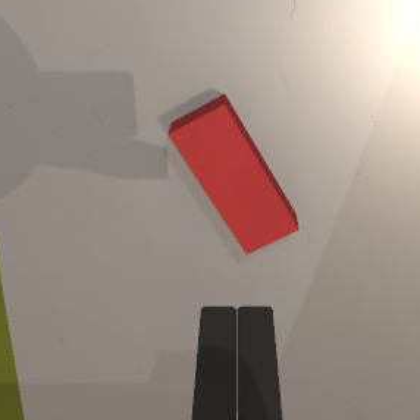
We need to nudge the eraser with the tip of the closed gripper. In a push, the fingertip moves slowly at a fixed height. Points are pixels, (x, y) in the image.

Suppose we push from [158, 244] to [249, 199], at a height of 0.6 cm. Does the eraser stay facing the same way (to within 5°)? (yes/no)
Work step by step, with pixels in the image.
In the image, it goes mostly right.
The center of mass is at [236, 176].
The push's line passes below the center of mass.
Pushing right, below the center of mass, turns it counterclockwise.
Answer: no
